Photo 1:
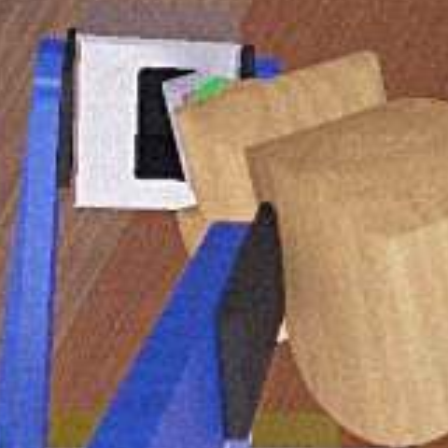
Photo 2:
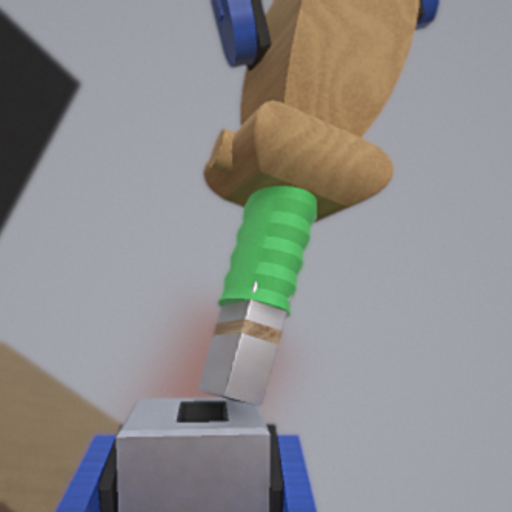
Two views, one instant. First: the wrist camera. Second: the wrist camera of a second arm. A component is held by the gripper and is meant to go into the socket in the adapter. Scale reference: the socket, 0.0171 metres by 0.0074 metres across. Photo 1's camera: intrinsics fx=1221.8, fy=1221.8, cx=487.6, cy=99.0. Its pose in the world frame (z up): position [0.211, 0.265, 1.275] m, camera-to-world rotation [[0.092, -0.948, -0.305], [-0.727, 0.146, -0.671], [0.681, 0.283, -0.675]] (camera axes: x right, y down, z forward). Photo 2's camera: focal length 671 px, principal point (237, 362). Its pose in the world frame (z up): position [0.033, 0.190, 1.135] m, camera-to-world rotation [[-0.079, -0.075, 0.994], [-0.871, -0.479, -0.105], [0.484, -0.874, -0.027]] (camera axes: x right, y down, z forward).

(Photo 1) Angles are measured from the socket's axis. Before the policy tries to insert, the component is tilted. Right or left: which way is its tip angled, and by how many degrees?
Left, 17 degrees
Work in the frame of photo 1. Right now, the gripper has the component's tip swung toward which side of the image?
Left
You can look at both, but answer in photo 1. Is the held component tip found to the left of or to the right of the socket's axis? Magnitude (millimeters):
4 mm right
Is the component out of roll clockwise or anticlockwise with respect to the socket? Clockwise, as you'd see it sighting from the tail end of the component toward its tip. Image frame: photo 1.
Anticlockwise
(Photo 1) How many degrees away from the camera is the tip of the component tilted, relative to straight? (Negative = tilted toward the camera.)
11°
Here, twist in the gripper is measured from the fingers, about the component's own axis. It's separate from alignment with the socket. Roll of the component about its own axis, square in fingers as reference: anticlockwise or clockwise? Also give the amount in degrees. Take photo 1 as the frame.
12° anticlockwise
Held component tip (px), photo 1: (195, 128)
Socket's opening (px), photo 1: (165, 125)
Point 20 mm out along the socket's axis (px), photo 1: (163, 184)
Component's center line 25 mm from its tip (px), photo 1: (255, 168)
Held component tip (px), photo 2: (227, 398)
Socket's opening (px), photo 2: (202, 410)
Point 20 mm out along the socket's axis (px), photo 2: (200, 294)
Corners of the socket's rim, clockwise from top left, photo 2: (183, 401), (223, 400), (225, 421), (179, 422)
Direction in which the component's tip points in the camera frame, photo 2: [-0.26, 0.96, -0.08]
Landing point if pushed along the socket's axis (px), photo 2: (228, 409)
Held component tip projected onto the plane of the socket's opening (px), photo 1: (195, 123)
